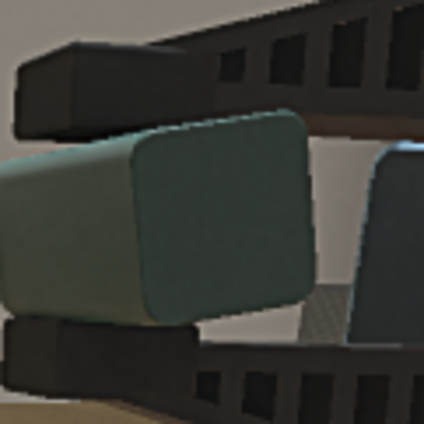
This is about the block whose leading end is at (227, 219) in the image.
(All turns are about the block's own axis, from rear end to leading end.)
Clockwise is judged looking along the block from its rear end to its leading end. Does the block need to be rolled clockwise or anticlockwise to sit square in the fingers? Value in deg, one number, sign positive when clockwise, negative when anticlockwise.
-10
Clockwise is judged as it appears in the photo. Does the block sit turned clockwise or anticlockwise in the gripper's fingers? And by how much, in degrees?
anticlockwise, 10°
